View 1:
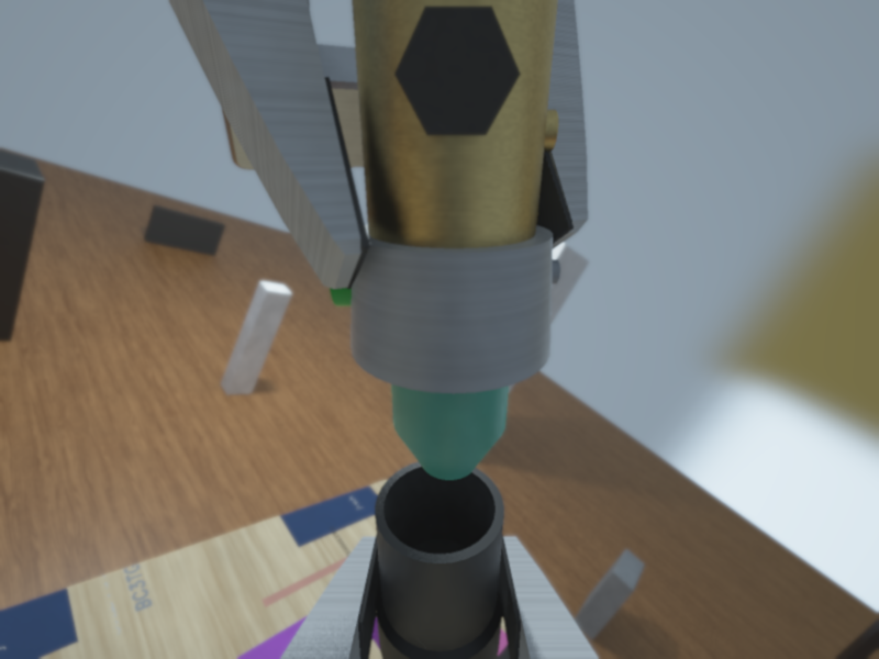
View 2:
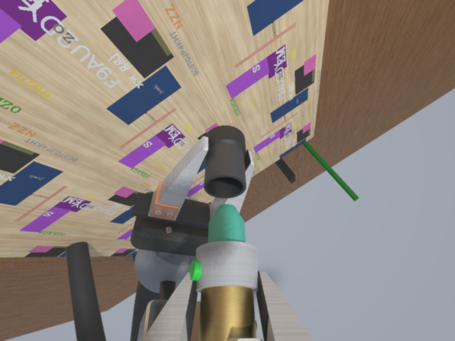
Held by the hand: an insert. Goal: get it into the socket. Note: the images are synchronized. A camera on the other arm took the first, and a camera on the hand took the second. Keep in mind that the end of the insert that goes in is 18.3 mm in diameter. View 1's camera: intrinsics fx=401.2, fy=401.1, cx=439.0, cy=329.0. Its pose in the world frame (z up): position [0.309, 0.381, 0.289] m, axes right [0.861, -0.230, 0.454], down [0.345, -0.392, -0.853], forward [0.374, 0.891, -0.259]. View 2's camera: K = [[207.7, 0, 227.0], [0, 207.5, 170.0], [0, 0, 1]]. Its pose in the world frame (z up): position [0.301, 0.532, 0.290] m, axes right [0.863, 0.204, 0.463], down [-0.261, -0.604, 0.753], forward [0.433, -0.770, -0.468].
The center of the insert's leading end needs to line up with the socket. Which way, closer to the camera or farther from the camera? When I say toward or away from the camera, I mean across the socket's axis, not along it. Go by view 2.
closer
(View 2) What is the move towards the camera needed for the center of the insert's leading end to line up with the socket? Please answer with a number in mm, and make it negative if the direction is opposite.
+2.0
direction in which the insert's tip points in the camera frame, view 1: [0.00, 0.92, 0.40]
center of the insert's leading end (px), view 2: (226, 208)
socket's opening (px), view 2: (225, 187)
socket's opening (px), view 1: (439, 503)
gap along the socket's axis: 11.9 mm
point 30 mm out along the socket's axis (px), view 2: (225, 240)
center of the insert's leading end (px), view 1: (448, 459)
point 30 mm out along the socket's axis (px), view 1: (439, 361)
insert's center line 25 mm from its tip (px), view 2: (226, 256)
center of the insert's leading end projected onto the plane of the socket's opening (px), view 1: (448, 509)
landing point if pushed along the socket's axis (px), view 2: (226, 189)
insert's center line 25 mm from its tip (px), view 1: (450, 325)
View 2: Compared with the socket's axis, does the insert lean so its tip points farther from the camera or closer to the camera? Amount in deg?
0 deg
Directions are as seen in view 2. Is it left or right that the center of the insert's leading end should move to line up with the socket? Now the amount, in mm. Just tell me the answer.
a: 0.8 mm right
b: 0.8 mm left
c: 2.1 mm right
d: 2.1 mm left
b
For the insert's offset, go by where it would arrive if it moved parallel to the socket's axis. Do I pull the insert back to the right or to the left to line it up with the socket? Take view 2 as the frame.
left
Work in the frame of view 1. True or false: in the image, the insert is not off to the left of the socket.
True
